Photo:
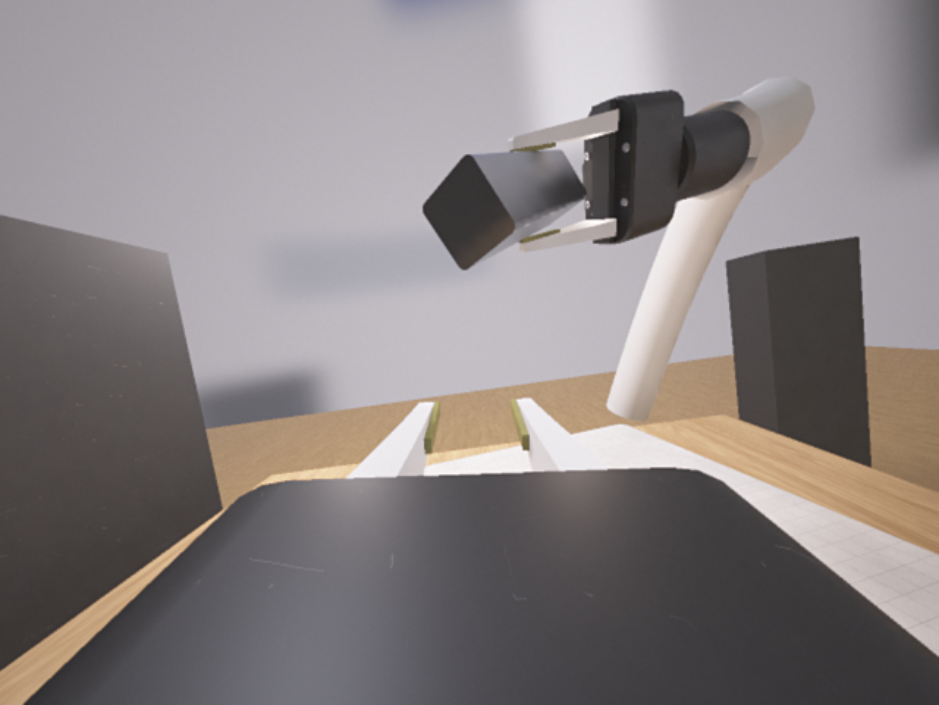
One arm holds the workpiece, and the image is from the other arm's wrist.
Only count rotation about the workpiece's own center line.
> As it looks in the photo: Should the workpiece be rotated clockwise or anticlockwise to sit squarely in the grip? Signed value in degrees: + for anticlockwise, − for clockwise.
-29

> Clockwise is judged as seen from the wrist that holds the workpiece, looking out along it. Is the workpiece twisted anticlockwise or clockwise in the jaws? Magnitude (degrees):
Clockwise, 29°

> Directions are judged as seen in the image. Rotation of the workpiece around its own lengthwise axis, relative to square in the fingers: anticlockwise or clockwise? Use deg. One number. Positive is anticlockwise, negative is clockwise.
+29

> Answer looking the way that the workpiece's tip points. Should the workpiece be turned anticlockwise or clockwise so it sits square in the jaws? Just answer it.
Anticlockwise
